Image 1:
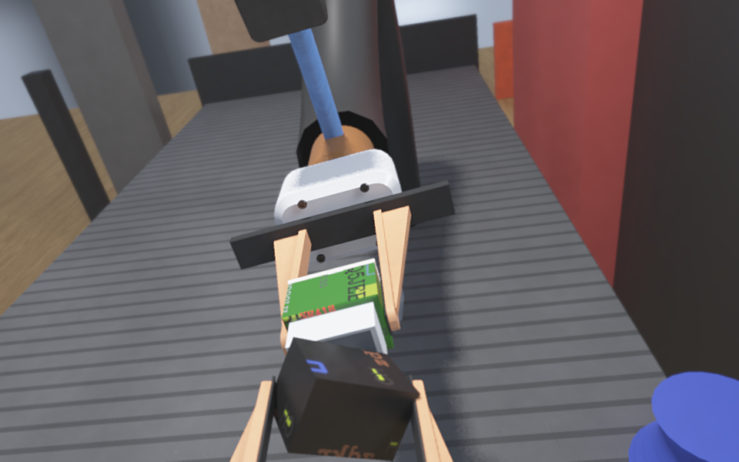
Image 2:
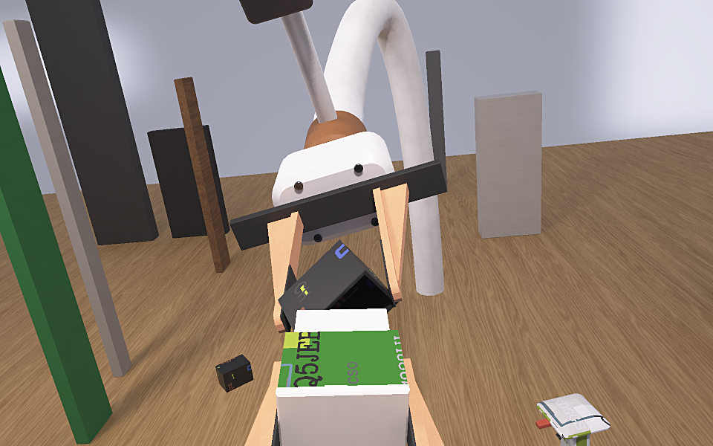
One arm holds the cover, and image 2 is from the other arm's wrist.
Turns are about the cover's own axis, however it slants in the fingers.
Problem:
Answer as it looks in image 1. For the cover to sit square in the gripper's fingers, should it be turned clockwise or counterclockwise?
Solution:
counterclockwise
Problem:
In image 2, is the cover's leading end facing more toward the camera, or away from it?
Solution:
toward
